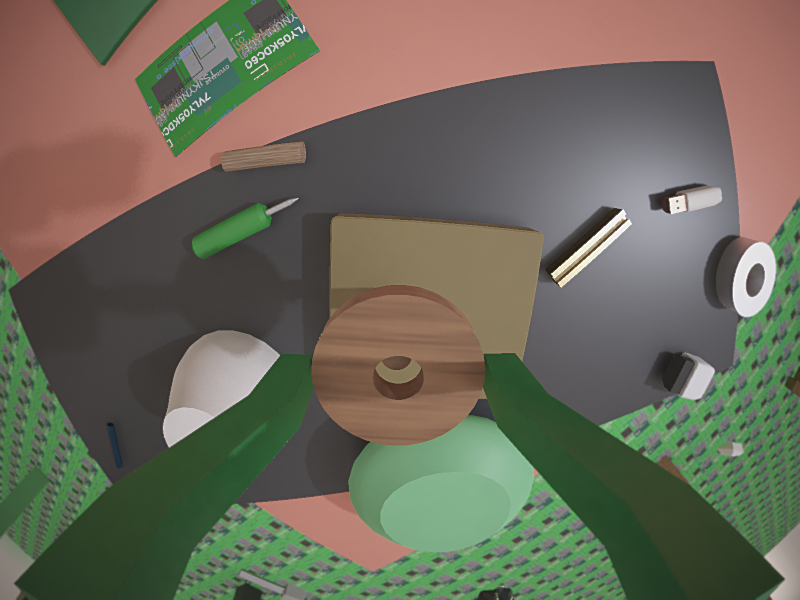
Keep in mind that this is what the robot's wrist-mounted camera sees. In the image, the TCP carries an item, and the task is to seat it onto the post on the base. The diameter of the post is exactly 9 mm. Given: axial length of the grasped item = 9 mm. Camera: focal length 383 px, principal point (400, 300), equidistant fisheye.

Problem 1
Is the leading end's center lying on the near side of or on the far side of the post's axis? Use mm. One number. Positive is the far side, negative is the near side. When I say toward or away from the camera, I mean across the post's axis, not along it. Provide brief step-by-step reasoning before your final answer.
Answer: Leading end at (398, 363), post at (396, 356)
Gap along the axis ≈ 1.4 mm
Pushed straight on, it lands at (398, 360)
Its miss has a component of 4.3 px to the far side
Scale that way ≈ 3.05 px/mm
Offset = 4.3 / 3.05 = 1.4 mm
So: +1.4
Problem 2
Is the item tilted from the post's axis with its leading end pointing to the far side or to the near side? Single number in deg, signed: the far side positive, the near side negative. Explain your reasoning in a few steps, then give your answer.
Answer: Leading end at (398, 363)
10 mm back along its center line: (398, 380)
If it were straight, that would be at (398, 380)
The difference has a component of 0.1 px to the far side
At about 3.24 px/mm, that's 0.1 / 3.24 = 0.0 mm
Its tail end leans asin(0.0 / 10) = 0° that way
So: 0
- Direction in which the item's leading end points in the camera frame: [-0.01, -0.32, 0.95]
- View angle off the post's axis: 27 degrees
